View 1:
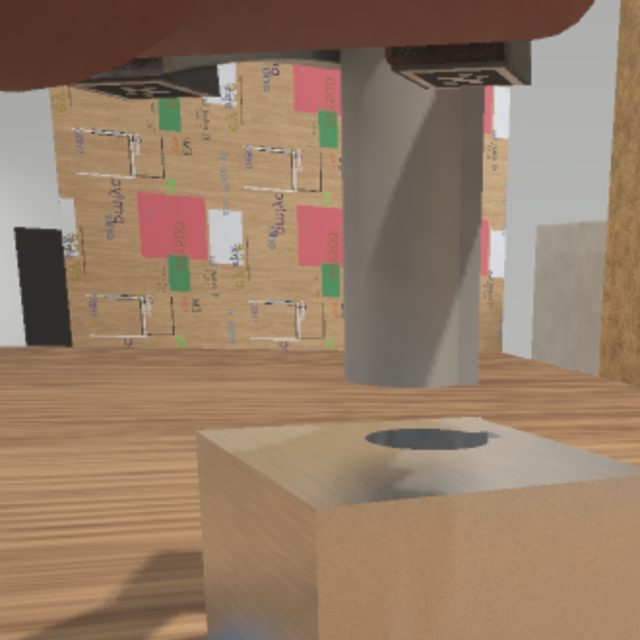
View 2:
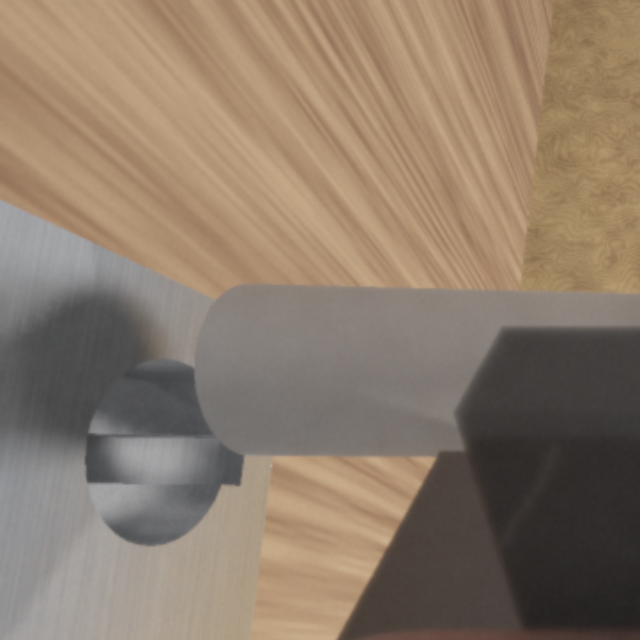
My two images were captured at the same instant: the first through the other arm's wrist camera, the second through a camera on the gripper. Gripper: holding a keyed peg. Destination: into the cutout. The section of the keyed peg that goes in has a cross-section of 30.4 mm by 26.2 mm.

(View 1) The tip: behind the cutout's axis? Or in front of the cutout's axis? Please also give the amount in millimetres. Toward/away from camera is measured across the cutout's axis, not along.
Behind, 11 mm
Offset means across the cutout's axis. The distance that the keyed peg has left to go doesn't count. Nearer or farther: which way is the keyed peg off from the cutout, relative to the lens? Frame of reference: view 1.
Farther
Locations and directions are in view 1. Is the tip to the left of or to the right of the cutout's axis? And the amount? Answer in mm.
Left, 6 mm
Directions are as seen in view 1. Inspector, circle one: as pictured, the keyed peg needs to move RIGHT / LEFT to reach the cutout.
Right
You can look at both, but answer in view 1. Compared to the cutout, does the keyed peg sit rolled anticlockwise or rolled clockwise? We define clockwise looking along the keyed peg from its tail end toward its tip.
Clockwise
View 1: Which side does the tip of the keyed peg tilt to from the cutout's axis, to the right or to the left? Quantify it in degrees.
0°
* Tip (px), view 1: (402,380)
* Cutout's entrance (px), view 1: (427,438)
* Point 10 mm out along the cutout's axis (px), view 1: (428,394)
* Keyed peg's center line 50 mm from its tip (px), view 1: (403,150)
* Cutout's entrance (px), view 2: (166,451)
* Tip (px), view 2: (255,370)
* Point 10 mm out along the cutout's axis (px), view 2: (236,452)
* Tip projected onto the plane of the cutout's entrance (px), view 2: (177,368)
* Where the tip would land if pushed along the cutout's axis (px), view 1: (402,429)
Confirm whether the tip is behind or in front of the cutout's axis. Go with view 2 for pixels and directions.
Behind
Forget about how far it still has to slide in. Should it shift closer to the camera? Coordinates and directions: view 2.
Yes
